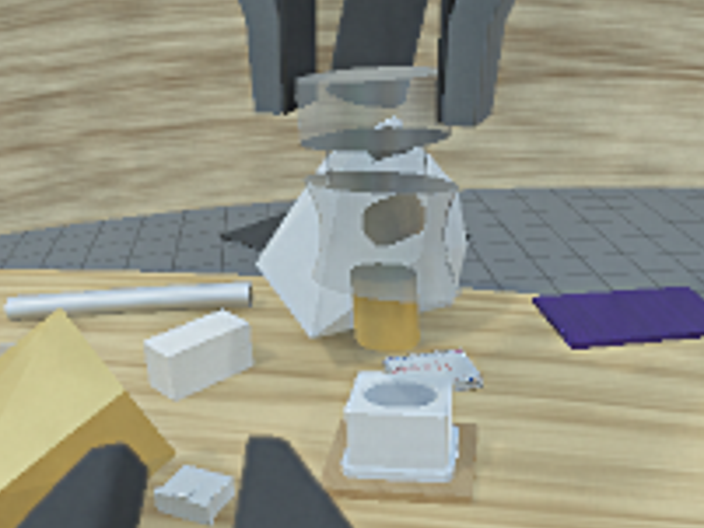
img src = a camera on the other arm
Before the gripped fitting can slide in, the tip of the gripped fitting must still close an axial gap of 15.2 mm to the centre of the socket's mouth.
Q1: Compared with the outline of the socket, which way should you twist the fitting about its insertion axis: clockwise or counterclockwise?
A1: Twist it counterclockwise.
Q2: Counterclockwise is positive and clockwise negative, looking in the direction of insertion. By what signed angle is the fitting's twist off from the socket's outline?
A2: -28°
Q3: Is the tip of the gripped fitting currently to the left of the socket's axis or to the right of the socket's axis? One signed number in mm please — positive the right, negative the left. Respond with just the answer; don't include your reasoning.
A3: -3.3
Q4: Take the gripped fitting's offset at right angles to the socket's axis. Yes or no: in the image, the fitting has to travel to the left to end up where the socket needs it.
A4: No
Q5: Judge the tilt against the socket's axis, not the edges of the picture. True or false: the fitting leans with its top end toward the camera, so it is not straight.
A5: False
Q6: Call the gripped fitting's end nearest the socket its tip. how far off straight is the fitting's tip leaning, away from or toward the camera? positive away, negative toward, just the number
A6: -3°
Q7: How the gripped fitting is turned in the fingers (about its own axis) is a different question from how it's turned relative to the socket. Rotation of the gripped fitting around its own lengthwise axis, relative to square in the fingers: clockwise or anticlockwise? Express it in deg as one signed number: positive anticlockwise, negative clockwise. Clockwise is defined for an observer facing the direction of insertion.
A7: -17
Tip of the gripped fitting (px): (387, 341)
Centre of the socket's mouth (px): (400, 392)
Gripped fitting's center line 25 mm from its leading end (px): (381, 254)
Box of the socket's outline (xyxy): [363, 379, 437, 406]
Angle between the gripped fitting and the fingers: 5°
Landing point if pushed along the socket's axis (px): (388, 389)
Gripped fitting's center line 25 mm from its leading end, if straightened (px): (386, 256)
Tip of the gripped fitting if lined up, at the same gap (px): (399, 344)
